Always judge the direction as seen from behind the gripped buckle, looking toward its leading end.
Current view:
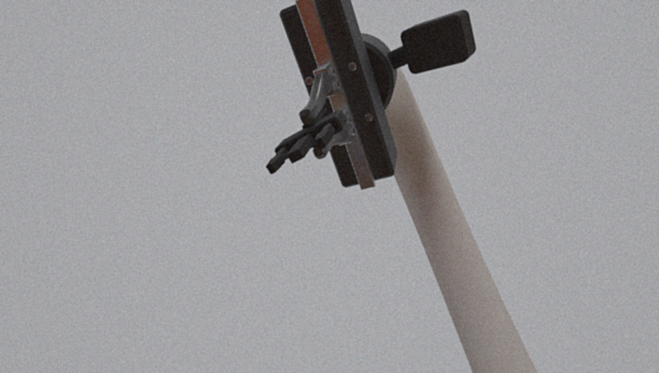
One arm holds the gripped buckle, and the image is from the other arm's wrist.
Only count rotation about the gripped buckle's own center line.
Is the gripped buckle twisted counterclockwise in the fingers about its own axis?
No
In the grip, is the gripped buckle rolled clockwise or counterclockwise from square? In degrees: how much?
11° clockwise
